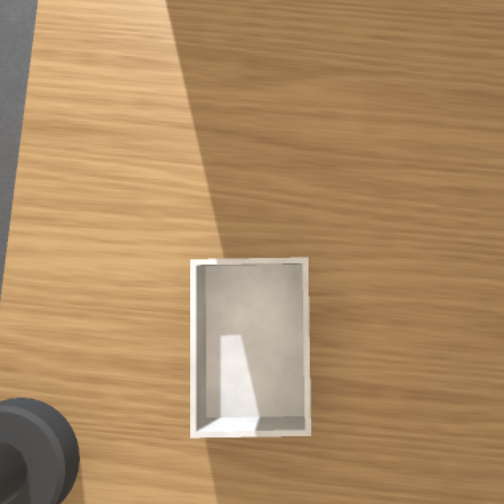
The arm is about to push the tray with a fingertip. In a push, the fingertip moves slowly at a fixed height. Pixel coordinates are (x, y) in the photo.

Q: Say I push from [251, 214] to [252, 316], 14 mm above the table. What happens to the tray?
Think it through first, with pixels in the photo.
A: In the photo, it goes mostly down.
The center of mass is at [253, 341].
The push's line passes through the center of mass.
Pushing down, through the center of mass, slides it with almost no turn.
Answer: It slides along with almost no turn.
